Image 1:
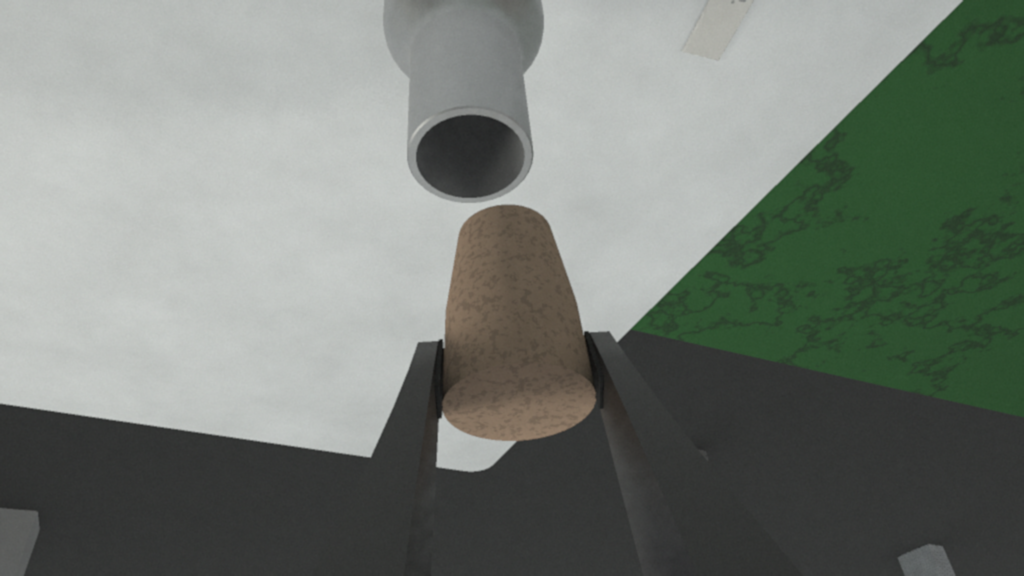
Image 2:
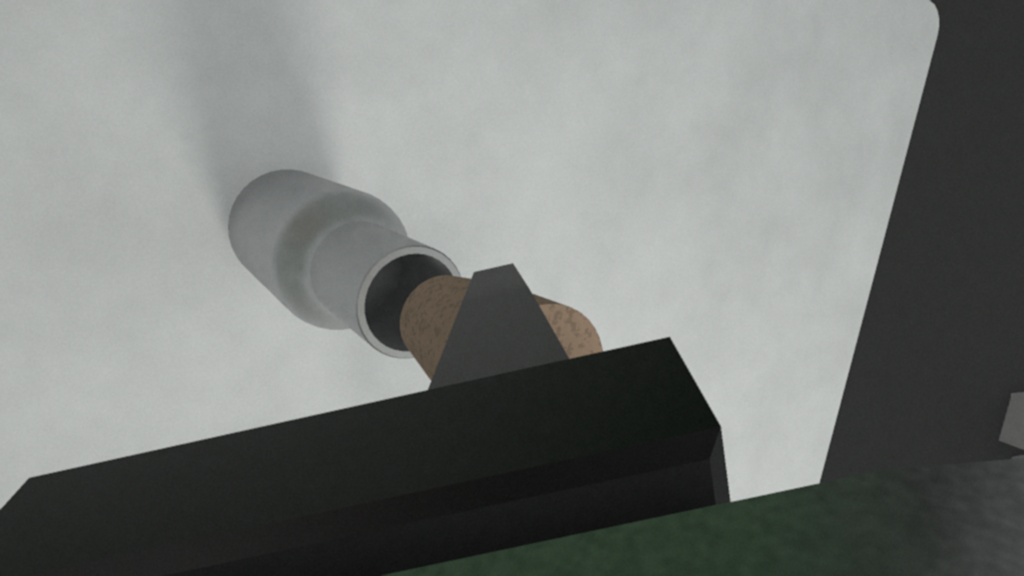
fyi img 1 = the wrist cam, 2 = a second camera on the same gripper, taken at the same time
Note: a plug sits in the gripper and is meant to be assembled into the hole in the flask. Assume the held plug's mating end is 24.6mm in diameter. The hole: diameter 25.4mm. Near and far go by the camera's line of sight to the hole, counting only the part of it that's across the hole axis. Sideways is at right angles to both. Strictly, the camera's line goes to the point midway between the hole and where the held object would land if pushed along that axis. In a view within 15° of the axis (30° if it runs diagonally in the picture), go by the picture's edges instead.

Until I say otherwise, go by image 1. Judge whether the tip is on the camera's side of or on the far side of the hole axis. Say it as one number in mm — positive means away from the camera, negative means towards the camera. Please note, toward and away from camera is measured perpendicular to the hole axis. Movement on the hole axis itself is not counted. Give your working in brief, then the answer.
Image 1: tip at [505, 237], hole at [470, 158]
Image 2: tip at [441, 319], hole at [412, 303]
Let g be the gap along the axis, d the offset away from image 1's camera, and s the offset to the right in image 1
s ≈ 6.4 mm
In image 1 it looks 16.0 mm out along the axis: 0.66 g + 0.76 d - 0.02 s = 16.0
In image 2 it looks -0.3 mm across the axis (down is positive): -0.79 d - 0.61 s = -0.3
Solving: g = 29.7 mm, d = -4.6 mm
=> -4.6
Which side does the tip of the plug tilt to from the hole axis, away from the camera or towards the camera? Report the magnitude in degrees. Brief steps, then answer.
Tip at [505, 237]
30 mm back along its center line: [515, 362]
If it were straight, that would be at [515, 362]
The difference has a component of 0.0 px away from the camera
At about 3.09 px/mm, that's 0.0 / 3.09 = 0.0 mm
Its back end leans asin(0.0 / 30) = 0° that way
=> 0°
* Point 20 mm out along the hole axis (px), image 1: [473, 220]
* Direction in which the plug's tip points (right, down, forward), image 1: [-0.07, -0.78, 0.63]
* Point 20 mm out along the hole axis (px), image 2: [447, 324]
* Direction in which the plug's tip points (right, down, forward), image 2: [-0.51, -0.23, 0.83]
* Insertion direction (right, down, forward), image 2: [-0.51, -0.23, 0.83]
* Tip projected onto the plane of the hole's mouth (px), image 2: [389, 287]
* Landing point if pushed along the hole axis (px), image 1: [497, 142]
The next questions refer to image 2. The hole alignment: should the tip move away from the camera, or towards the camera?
Away
